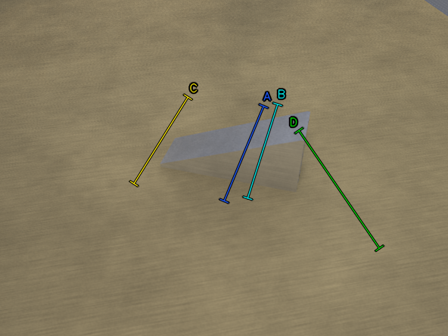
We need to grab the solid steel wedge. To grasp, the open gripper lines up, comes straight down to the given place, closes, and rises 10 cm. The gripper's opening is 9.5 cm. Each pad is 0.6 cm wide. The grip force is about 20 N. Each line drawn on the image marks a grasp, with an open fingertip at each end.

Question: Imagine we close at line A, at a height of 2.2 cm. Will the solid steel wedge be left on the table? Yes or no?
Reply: No
